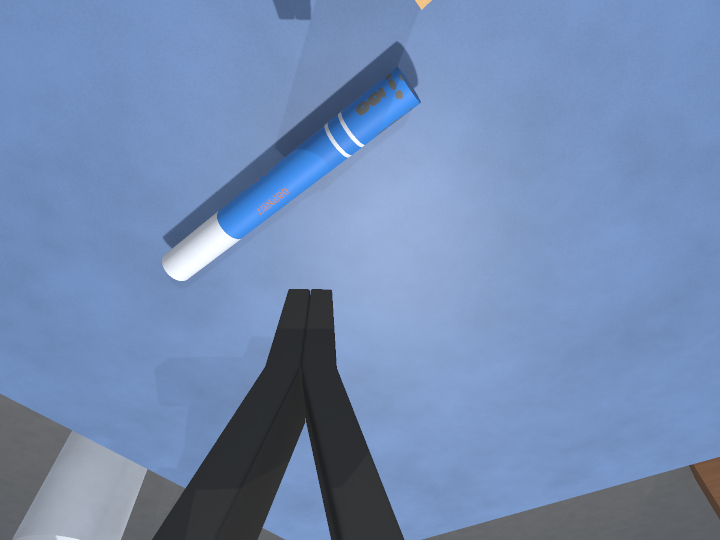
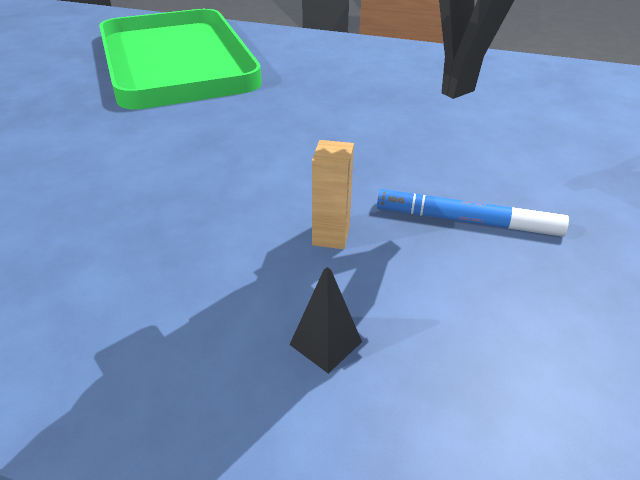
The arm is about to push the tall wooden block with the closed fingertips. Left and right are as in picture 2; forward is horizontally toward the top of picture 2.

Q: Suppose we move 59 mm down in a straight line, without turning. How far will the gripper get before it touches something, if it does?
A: All the way
